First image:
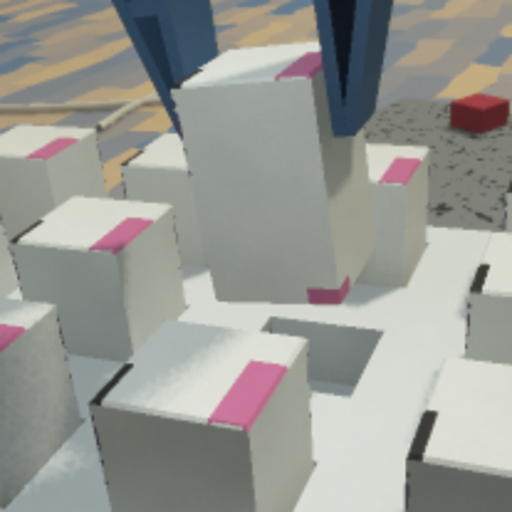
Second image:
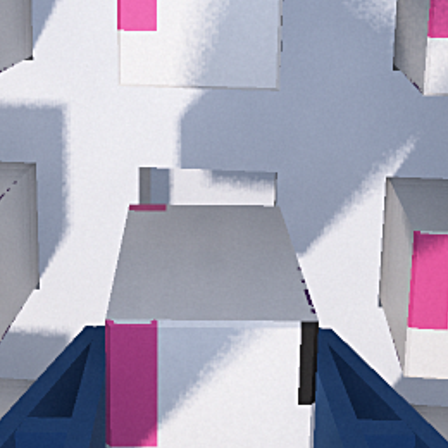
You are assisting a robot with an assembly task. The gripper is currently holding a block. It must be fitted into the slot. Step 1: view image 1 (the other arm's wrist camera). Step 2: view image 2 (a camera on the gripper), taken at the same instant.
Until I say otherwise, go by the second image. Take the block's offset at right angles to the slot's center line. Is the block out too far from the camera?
No
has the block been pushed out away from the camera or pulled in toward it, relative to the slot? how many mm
pulled in toward the camera, 0.6 mm
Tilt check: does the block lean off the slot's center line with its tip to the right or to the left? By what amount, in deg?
Left, 5°
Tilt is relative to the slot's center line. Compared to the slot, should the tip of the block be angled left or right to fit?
Right.
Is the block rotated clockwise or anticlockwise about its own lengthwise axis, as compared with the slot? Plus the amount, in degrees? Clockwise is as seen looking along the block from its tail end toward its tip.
0°
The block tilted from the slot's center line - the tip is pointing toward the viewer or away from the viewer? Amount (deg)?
Away, 1°
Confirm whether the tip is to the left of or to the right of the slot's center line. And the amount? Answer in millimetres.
Right, 0.8 mm
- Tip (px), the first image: (299, 275)
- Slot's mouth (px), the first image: (307, 353)
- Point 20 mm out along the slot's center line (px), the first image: (303, 275)
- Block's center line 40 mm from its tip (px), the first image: (269, 88)
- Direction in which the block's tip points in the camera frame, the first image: [0.16, 0.85, 0.51]
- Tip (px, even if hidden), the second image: (203, 273)
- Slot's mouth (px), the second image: (206, 234)
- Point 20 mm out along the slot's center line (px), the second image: (198, 275)
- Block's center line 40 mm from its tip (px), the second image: (209, 397)
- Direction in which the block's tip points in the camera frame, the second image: [0.00, -0.18, 0.98]
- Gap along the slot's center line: 20.1 mm
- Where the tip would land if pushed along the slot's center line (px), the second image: (210, 232)
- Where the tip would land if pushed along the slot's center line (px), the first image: (303, 354)
